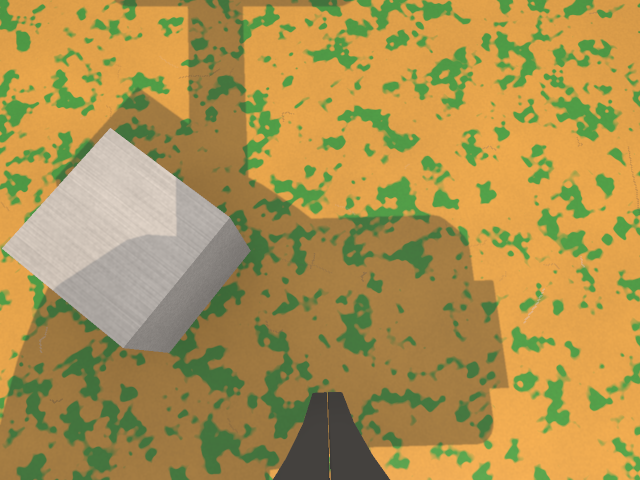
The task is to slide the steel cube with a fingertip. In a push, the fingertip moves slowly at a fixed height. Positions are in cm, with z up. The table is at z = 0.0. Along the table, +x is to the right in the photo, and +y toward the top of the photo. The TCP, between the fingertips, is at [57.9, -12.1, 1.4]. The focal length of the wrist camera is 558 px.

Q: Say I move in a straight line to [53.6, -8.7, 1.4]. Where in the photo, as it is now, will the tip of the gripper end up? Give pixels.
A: [153, 260]

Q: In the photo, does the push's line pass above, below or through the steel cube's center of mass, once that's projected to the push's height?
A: Through it

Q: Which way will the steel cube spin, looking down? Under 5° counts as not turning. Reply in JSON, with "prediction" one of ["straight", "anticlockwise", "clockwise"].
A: {"prediction": "straight"}

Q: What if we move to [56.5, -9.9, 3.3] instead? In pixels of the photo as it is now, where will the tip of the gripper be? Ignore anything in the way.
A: [262, 294]
